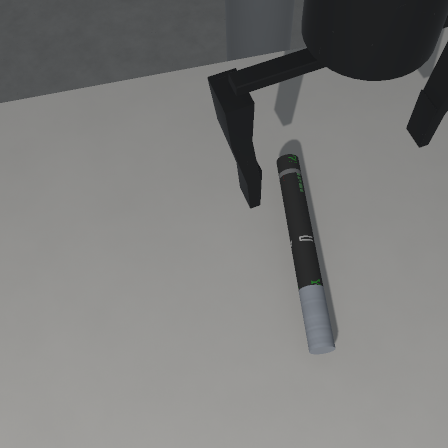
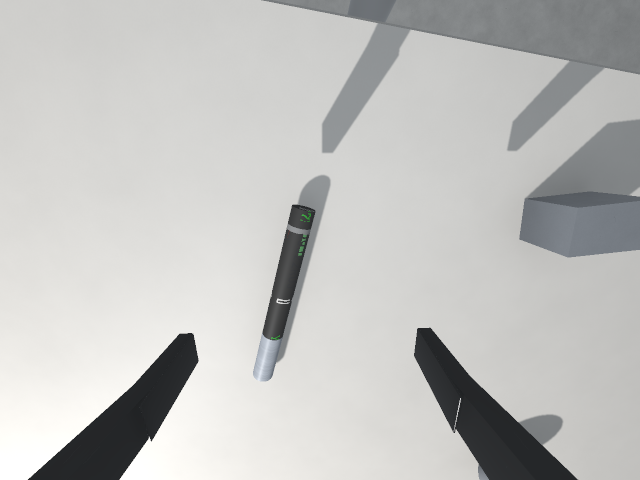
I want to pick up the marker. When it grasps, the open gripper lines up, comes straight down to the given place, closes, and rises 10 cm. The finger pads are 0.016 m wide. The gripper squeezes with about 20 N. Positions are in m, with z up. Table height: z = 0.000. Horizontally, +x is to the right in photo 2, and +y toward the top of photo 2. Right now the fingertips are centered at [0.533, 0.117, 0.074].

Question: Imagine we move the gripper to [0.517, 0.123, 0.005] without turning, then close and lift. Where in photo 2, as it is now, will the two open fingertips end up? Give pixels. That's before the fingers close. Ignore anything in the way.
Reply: [217, 272] and [358, 270]

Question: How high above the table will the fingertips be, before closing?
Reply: 0.005 m

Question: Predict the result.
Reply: It's held firmly, and lifts cleanly.

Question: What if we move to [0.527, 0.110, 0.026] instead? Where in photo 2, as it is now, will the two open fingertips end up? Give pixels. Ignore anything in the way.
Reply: [222, 303] and [377, 300]

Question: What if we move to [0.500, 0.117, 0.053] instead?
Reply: [153, 321] and [341, 316]

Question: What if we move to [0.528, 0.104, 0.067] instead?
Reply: [196, 358] and [397, 353]

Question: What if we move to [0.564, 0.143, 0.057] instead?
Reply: [267, 279] and [470, 275]
